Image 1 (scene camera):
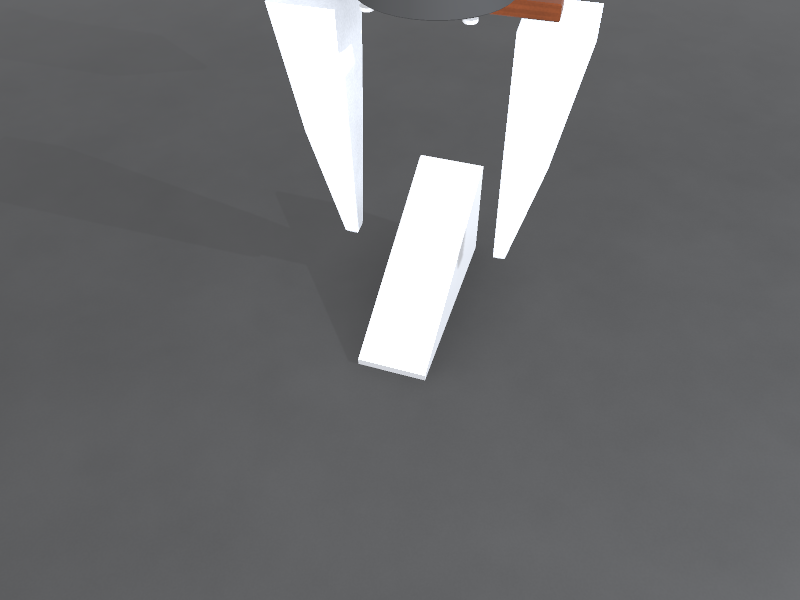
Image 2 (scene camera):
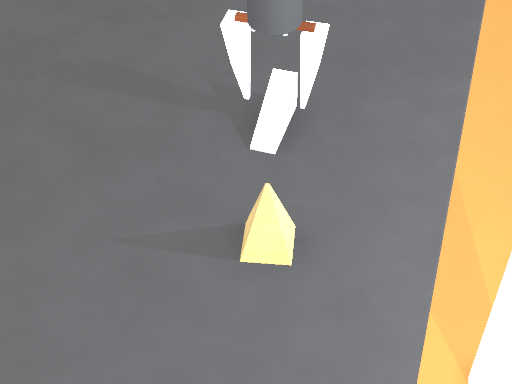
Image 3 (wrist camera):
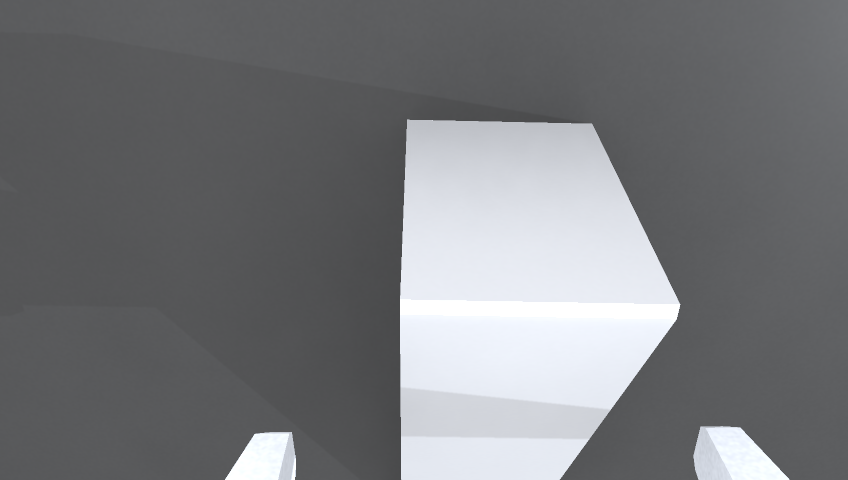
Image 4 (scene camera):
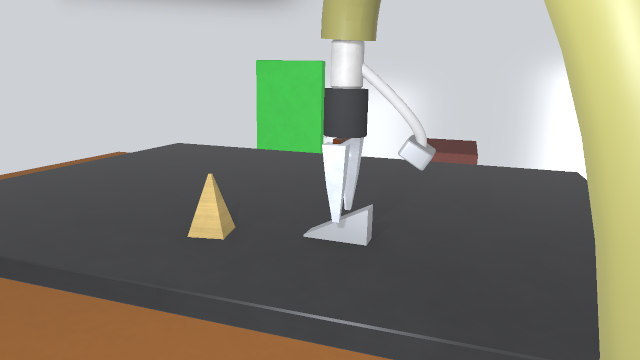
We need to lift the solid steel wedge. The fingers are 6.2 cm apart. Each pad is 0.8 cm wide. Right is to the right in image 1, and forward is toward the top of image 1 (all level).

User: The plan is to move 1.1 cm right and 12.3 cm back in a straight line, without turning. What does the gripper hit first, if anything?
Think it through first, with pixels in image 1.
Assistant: Path of the gripper's tip: (425, 240) to (469, 483)
Height above the table: 3.2 cm to 3.2 cm
Nothing is in the way.
Answer: Nothing
